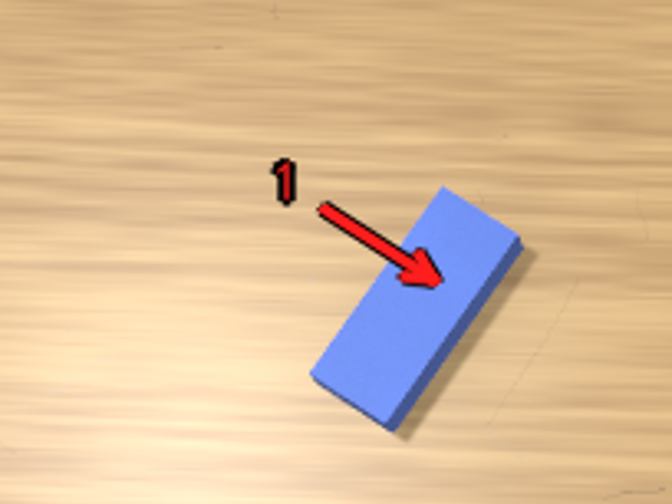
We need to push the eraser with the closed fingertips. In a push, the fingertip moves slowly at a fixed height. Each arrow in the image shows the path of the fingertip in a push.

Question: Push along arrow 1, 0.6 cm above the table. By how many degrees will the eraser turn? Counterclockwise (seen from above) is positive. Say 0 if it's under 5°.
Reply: -25
